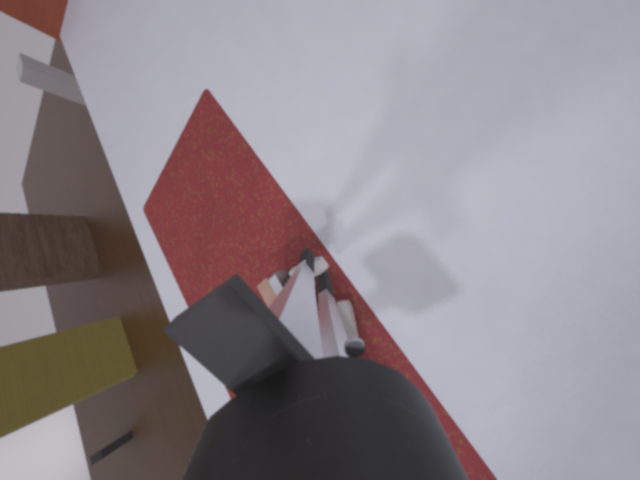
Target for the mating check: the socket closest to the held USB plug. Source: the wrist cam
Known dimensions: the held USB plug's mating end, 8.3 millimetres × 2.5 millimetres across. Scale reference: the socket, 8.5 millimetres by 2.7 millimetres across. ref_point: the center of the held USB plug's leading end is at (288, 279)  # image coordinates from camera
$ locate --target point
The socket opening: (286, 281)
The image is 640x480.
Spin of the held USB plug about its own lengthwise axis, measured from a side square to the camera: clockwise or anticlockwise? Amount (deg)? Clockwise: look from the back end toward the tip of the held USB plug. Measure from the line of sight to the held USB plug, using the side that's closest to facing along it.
Can't tell exactly from this view: somewhere between 19.0 degrees anticlockwise and 56.0 degrees anticlockwise. I'd look again from closer, or from another side.

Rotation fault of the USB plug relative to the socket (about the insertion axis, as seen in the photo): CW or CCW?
CCW

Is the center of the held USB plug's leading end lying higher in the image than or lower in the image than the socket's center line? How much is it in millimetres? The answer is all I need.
higher, 1 mm

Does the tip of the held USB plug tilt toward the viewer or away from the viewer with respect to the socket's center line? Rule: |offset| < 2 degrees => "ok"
away

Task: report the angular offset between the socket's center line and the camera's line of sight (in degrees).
53.4 degrees

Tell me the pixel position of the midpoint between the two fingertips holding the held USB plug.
(315, 264)

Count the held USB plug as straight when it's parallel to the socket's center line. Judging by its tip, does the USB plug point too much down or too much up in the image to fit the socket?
up

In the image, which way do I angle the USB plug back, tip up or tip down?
Tip down

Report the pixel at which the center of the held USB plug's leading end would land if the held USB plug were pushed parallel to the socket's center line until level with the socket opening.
(286, 280)

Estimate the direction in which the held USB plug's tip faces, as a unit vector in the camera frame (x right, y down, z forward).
[-0.76, 0.41, 0.50]

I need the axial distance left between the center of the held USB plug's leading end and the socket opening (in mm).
2 mm
